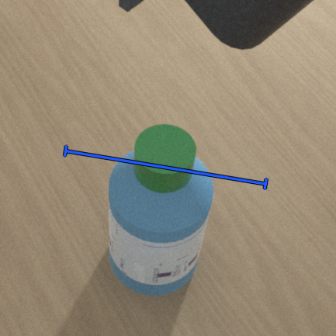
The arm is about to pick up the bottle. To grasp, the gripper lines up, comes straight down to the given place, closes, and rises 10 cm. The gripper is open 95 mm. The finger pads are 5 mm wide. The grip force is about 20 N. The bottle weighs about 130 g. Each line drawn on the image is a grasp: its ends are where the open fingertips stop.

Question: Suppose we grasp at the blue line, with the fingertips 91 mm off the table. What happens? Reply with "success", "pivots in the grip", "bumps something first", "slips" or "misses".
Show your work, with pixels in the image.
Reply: Open fingertips: [65, 150] and [265, 183]
Way in: clear.
The fingers overlap it by 14 mm from their tips.
Width at the pads: 27 mm
Once gripped, the pads press on it head-on.
Weight: about 130 g
Center of mass: [157, 216], 0 mm horizontally from the middle of where it's gripped
The pads can hold that.
Answer: success
